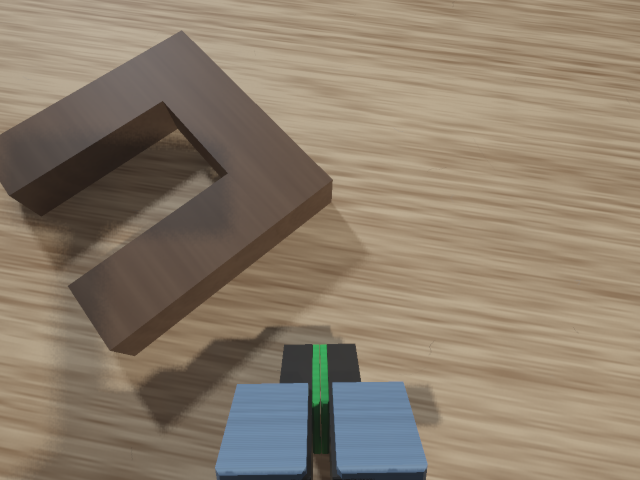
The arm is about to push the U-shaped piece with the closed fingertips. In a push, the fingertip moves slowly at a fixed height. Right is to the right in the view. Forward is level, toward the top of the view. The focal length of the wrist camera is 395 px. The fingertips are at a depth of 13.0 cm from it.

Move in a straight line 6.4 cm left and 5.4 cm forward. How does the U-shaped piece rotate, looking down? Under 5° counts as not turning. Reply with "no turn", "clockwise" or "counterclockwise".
clockwise

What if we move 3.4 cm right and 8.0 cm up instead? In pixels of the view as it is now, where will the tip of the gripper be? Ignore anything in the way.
(556, 329)
